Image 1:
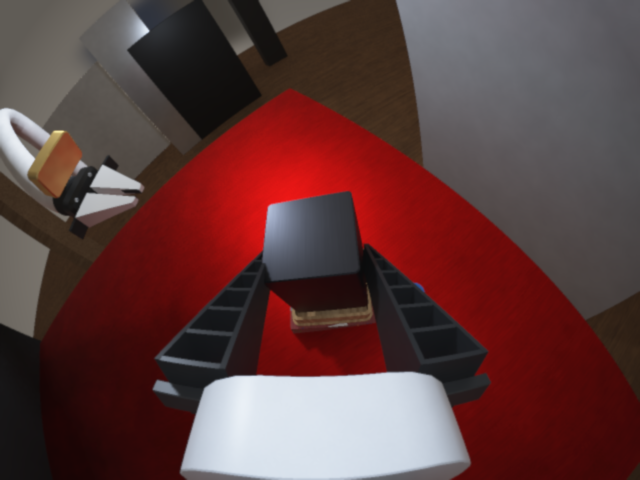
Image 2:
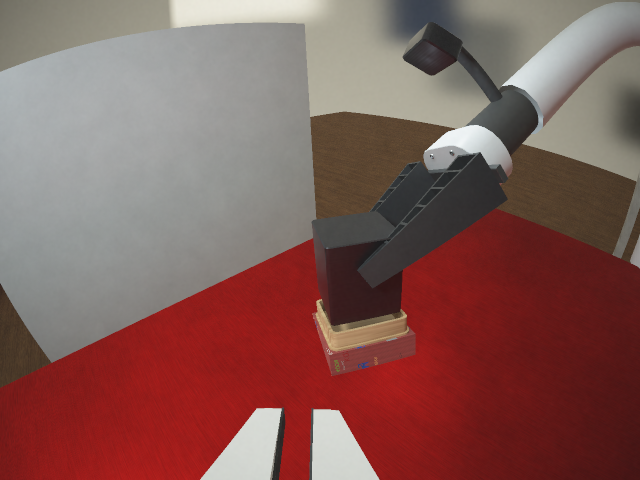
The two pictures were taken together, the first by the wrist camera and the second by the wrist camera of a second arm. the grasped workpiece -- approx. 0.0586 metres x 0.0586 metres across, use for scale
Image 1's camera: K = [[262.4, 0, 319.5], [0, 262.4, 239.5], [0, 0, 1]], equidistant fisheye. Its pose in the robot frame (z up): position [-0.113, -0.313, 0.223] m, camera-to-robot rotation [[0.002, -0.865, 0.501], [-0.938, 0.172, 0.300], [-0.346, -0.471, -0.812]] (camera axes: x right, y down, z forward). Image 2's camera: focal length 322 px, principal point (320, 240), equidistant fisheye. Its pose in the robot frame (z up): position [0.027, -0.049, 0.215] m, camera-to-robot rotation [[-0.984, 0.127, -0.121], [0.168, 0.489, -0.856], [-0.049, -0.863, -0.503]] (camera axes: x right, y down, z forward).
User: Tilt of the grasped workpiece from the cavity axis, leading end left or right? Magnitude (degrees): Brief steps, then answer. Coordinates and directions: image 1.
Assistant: Leading end at (330, 276)
50 mm back along its center line: (314, 247)
If it were straight, that would be at (326, 246)
The difference has a component of 11.3 px left
At about 1.52 px/mm, that's 11.3 / 1.52 = 7.4 mm
Its tail end leans asin(7.4 / 50) = 9° that way, so its leading end points right
Answer: Right, 9°
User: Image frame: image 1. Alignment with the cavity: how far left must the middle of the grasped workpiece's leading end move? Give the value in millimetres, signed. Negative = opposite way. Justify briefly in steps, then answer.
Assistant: Leading end at (330, 276), cavity at (329, 280)
Gap along the axis ≈ 8.1 mm
Pushed straight in, it lands at (330, 280)
Its miss has a component of 1.3 px right
Scale that way ≈ 1.17 px/mm
Offset = 1.3 / 1.17 = 1.1 mm
Answer: 1.1
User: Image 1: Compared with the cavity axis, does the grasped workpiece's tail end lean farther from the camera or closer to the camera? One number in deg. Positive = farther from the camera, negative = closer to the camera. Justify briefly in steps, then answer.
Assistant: Leading end at (330, 276)
50 mm back along its center line: (314, 247)
If it were straight, that would be at (326, 246)
The difference has a component of 1.2 px farther from the camera
At about 1.32 px/mm, that's 1.2 / 1.32 = 0.9 mm
Its tail end leans asin(0.9 / 50) = 1° that way, so its leading end points closer to the camera
Answer: 1
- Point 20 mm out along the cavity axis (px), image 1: (328, 271)
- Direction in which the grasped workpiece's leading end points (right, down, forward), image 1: [0.24, 0.50, 0.83]
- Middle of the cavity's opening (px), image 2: (358, 308)
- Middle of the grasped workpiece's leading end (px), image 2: (357, 299)
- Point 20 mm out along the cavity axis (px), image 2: (357, 287)
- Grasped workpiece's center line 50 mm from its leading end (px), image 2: (355, 247)
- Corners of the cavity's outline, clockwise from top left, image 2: (318, 300), (378, 289), (404, 316), (333, 332)
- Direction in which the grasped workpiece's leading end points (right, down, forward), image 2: [0.08, 0.91, 0.40]
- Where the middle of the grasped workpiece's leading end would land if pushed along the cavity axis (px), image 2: (357, 308)
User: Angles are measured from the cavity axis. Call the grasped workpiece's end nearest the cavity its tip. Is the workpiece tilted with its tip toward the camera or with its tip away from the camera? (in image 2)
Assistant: It's tilted 8° with its tip away from the camera.
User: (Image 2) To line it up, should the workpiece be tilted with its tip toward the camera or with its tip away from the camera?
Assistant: Tilt it 8° with its tip toward the camera.
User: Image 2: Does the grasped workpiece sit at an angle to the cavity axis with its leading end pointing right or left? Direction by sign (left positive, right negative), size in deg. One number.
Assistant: 2
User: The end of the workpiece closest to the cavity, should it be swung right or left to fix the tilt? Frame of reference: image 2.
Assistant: It should be swung right.
